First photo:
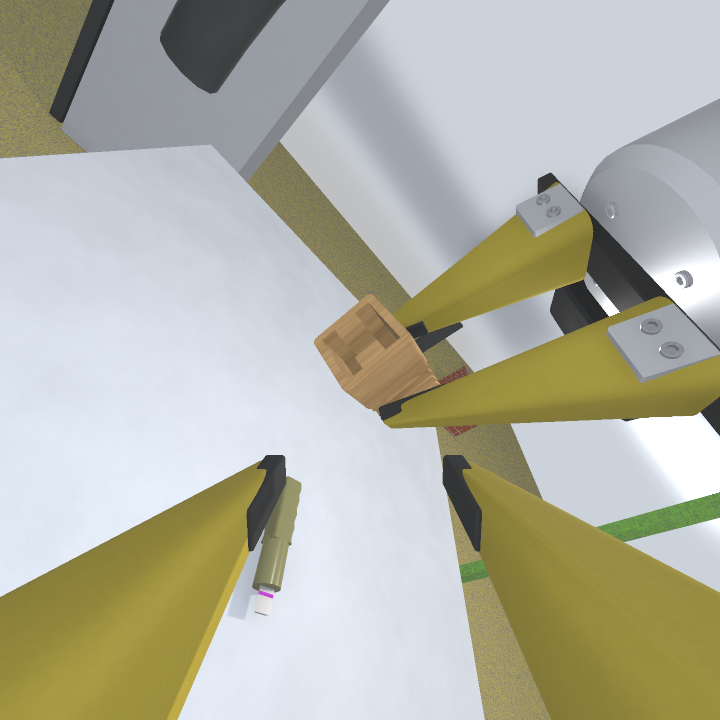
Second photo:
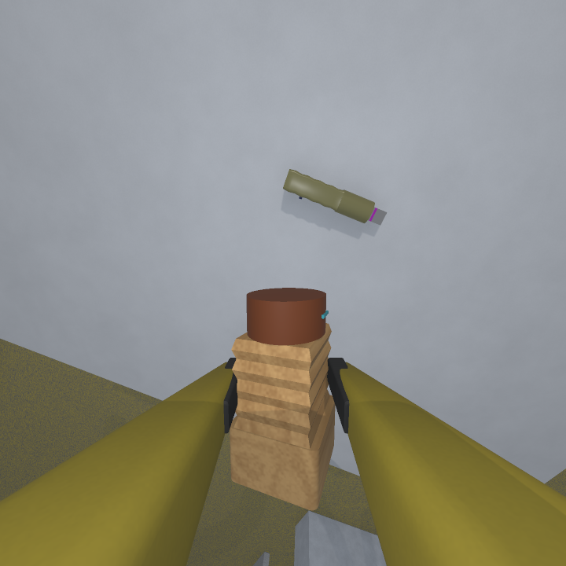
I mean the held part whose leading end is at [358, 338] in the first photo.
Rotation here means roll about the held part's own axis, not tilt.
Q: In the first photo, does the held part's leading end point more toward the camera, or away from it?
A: toward

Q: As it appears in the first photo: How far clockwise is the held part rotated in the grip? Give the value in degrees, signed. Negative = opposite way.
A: -21
